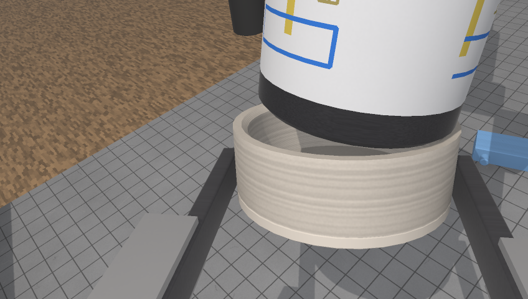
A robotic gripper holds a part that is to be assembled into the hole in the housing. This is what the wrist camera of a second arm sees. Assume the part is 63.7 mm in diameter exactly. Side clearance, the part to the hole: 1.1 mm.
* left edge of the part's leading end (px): [265, 92]
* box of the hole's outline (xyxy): [247, 96, 443, 153]
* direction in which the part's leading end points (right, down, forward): [-0.08, 0.87, 0.48]
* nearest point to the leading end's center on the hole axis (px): [341, 102]
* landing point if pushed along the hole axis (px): [351, 121]
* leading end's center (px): [352, 105]
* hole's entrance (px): [341, 118]

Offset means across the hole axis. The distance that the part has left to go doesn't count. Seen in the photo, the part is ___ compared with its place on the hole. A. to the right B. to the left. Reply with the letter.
A

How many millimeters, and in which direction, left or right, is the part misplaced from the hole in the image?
4 mm, right

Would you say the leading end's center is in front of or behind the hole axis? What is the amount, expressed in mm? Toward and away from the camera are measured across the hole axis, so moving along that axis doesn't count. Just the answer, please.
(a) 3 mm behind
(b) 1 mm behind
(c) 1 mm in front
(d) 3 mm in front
d

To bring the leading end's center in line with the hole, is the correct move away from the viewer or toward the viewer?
away
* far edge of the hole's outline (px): [342, 96]

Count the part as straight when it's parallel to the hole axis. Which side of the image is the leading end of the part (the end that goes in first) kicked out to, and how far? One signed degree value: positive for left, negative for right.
9°

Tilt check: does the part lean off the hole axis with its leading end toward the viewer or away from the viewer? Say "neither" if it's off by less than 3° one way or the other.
away

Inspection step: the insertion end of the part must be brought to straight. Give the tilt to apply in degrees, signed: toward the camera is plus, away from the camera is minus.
7°
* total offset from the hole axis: 5 mm
